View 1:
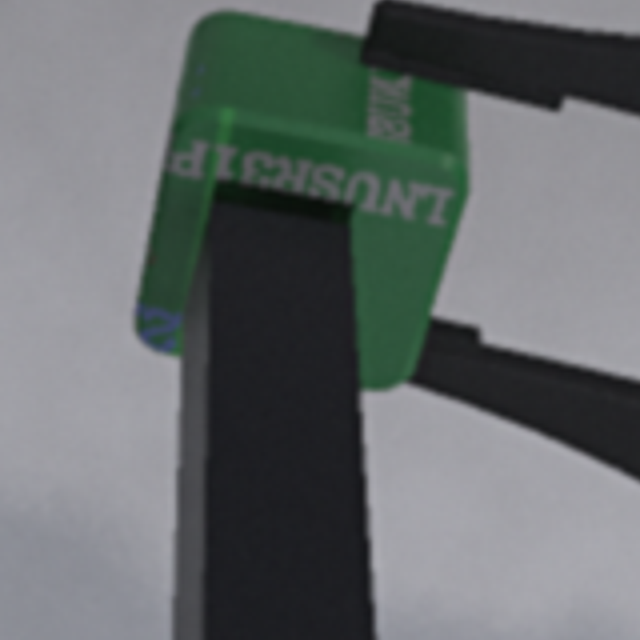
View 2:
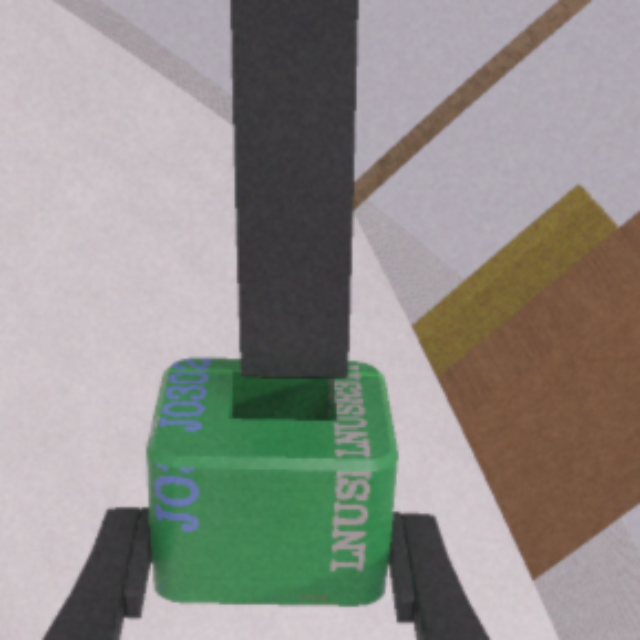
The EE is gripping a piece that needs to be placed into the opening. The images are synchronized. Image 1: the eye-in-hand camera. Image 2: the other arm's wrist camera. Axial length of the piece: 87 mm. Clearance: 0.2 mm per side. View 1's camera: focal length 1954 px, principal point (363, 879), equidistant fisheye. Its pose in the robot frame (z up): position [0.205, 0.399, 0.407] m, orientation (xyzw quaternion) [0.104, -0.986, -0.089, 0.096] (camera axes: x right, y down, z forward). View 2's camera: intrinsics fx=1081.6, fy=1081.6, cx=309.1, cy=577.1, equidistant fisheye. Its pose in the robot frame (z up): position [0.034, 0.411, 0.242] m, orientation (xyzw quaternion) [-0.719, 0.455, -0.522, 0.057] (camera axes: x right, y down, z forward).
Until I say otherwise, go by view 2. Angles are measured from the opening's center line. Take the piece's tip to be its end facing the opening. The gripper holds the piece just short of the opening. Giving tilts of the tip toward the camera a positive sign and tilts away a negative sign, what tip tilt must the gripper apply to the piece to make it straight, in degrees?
+4°
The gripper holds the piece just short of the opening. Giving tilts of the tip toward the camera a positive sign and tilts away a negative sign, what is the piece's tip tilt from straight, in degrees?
-4°
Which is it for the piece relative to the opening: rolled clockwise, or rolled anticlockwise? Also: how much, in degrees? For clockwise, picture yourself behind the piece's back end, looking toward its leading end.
2° clockwise
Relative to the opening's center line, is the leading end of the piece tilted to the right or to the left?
right
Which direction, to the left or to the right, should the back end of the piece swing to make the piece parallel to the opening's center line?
right
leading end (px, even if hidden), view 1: (265, 264)
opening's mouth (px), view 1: (272, 246)
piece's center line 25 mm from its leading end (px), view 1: (266, 408)
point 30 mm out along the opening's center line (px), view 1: (255, 405)
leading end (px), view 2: (296, 355)
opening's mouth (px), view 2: (283, 395)
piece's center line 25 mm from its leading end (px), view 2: (296, 203)
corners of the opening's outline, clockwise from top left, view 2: (232, 371), (333, 373), (337, 421), (228, 418)
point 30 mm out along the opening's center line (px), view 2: (288, 210)
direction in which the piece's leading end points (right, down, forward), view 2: [-0.01, 0.76, 0.66]
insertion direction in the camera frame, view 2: [-0.04, 0.80, 0.60]
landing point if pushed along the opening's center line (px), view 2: (294, 393)
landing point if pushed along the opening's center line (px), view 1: (268, 232)
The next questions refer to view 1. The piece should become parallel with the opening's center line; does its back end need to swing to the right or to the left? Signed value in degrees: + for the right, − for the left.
-4
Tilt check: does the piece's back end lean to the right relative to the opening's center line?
yes
